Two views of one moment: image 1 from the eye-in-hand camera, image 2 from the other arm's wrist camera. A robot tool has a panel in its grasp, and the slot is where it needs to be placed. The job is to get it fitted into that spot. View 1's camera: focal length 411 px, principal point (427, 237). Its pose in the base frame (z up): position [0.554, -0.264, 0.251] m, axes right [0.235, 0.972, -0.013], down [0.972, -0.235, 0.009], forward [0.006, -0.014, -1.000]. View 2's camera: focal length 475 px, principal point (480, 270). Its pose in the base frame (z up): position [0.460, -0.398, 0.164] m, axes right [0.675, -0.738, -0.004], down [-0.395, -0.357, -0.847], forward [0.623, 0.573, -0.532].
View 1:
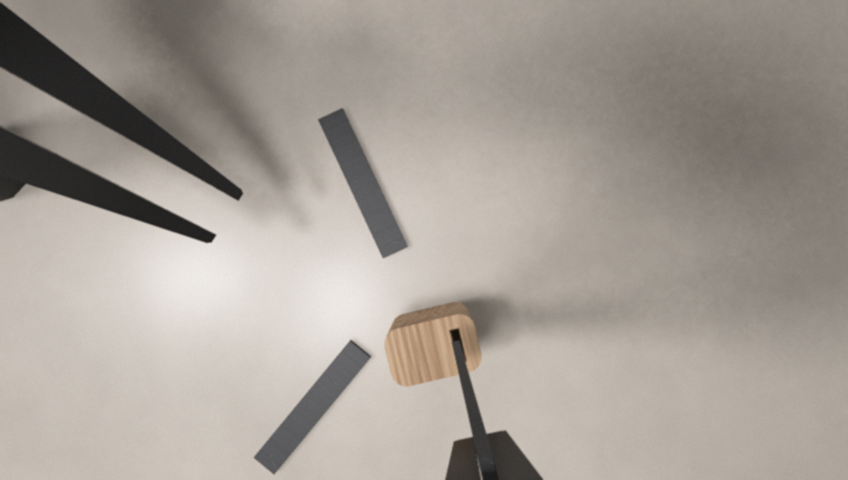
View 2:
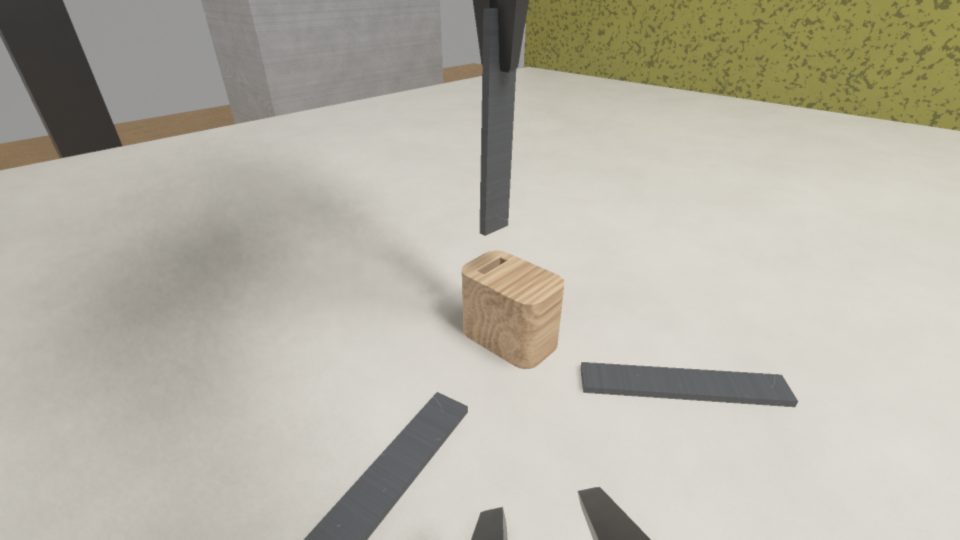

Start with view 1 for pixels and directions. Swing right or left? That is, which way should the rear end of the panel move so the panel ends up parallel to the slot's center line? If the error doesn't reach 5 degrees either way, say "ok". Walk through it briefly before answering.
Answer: Leading end at (459, 358)
50 mm back along its center line: (471, 407)
If it were straight, that would be at (468, 401)
The difference has a component of 2.1 px right
At about 2.88 px/mm, that's 2.1 / 2.88 = 0.7 mm
Its rear end leans asin(0.7 / 50) = 1° that way, so its leading end points left
=> ok
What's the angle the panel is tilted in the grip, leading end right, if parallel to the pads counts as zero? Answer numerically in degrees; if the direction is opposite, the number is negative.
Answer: -1
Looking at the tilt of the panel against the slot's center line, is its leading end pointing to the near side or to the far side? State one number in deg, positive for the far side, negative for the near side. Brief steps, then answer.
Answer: If it were straight, the panel would be seen about 17° from end-on
It's seen about 20° from end-on
Its rear end leans 20 - 17 = 3° to the far side, so its leading end points to the near side
=> -3
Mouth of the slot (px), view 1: (458, 346)
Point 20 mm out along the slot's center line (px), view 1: (461, 357)
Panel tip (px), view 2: (494, 229)
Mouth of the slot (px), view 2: (492, 264)
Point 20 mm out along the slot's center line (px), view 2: (492, 229)
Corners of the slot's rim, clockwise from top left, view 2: (476, 270), (499, 256), (507, 259), (484, 273)
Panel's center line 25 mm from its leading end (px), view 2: (495, 179)
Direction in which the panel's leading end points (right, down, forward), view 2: [-0.02, 0.87, 0.50]
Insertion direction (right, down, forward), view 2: [0.00, 0.85, 0.53]
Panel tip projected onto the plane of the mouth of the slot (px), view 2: (493, 265)
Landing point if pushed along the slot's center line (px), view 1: (456, 346)
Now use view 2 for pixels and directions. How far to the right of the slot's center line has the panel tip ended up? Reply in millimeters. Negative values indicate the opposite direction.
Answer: +0.7
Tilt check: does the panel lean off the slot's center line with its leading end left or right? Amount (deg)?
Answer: 1 degree left
